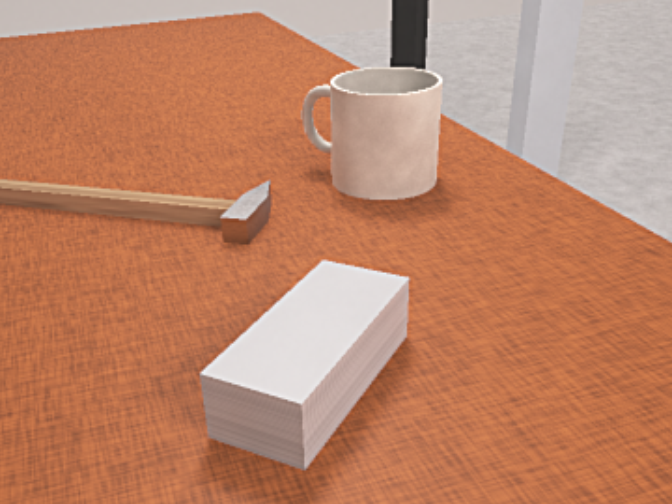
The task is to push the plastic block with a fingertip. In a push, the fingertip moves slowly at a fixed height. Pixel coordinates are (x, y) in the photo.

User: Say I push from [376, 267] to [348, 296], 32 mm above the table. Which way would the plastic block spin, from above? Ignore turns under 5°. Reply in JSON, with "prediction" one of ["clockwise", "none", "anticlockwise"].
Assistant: {"prediction": "none"}
